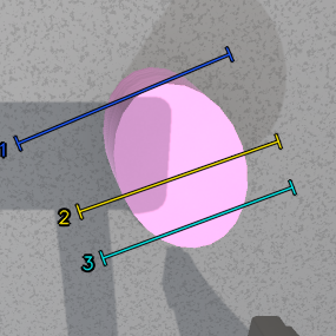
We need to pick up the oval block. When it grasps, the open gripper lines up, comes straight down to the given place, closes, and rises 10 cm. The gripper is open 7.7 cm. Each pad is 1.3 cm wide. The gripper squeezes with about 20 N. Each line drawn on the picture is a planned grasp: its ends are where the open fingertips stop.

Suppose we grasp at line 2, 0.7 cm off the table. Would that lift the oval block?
Yes
